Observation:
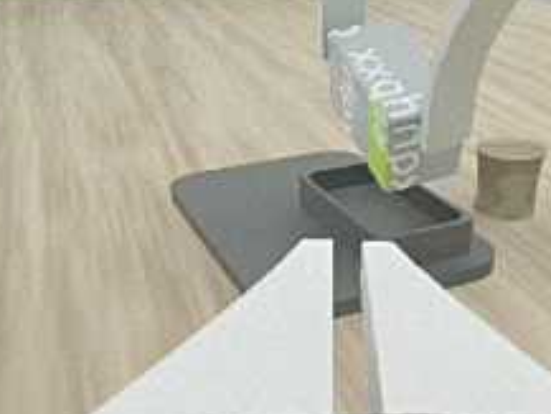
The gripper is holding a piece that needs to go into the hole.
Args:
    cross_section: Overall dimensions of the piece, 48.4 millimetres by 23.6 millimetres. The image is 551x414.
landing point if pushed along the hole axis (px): (388, 194)
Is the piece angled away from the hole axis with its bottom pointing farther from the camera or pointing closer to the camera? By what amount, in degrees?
farther, 19°
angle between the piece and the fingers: 0°
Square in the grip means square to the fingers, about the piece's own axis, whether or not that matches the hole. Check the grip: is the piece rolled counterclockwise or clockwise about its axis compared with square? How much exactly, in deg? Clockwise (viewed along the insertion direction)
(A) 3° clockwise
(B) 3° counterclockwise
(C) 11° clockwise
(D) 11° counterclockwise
C
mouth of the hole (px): (380, 194)
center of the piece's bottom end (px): (390, 135)
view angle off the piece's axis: 52°
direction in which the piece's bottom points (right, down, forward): [0.03, 0.67, 0.74]
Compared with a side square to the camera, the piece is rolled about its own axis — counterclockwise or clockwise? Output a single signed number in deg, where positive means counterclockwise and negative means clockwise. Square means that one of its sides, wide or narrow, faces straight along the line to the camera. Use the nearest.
24
